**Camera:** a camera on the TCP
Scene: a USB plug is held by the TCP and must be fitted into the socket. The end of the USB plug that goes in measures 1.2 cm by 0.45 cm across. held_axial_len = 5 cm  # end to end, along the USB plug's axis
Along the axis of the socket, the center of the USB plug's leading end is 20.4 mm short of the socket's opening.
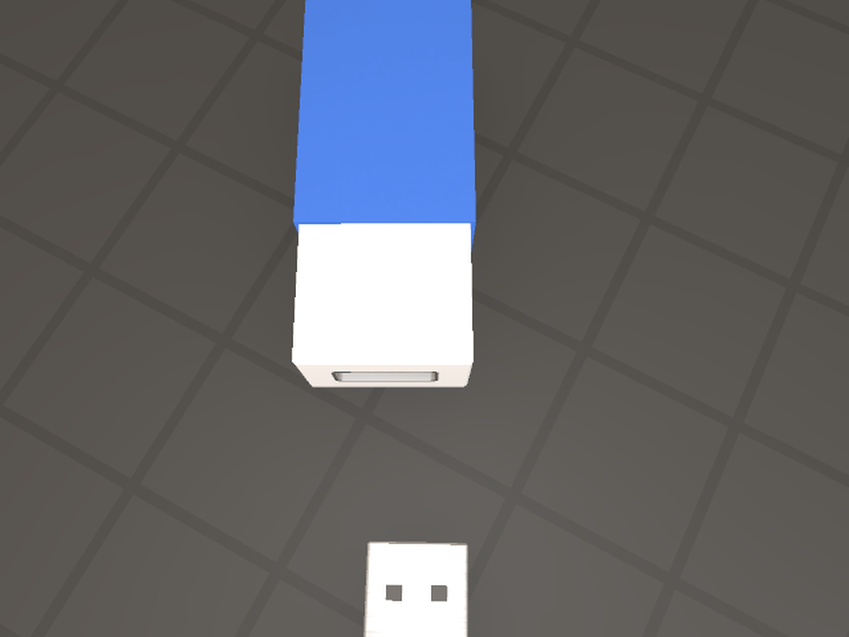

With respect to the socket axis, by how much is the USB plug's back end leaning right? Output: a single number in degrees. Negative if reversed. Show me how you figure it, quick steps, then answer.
Tip at (417, 542)
10 mm back along its center line: (415, 631)
If it were straight, that would be at (417, 630)
The difference has a component of 1.9 px left
At about 8.46 px/mm, that's 1.9 / 8.46 = 0.2 mm
Its back end leans asin(0.2 / 10) = 1° that way, so its tip points right
=> -1

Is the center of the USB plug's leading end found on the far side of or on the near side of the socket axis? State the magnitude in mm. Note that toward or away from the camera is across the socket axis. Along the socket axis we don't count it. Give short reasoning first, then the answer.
Tip at (417, 542), socket at (385, 376)
Gap along the axis ≈ 20.4 mm
Pushed straight in, it lands at (418, 378)
Its miss has a component of 2.3 px to the far side
Scale that way ≈ 1.62 px/mm
Offset = 2.3 / 1.62 = 1.4 mm
=> far side, 1.4 mm

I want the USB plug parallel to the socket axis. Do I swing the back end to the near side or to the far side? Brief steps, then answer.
Tip at (417, 542)
10 mm back along its center line: (415, 631)
If it were straight, that would be at (417, 630)
The difference has a component of 0.3 px to the near side
At about 1.05 px/mm, that's 0.3 / 1.05 = 0.3 mm
Its back end leans asin(0.3 / 10) = 2° that way, so its tip points to the far side
=> far side
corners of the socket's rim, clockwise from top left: (334, 372), (435, 372), (435, 380), (338, 380)
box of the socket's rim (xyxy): [334, 372, 435, 380]
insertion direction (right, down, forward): [0.00, -0.96, 0.28]
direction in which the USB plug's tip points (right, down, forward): [0.02, -0.95, 0.31]
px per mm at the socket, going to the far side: 1.6
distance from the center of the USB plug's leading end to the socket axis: 4.4 mm
